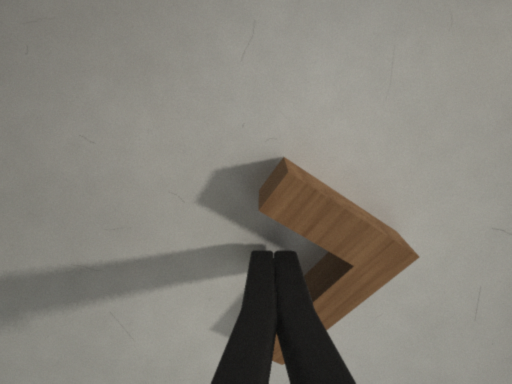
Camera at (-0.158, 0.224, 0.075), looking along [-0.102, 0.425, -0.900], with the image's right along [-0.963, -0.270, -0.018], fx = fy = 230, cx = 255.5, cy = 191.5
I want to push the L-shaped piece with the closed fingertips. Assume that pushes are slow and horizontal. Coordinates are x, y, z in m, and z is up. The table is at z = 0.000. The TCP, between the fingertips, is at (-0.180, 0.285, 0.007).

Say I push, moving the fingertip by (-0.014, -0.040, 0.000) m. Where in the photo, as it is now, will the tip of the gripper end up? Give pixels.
(353, 182)

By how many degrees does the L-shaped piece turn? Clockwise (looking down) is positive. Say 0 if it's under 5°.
22
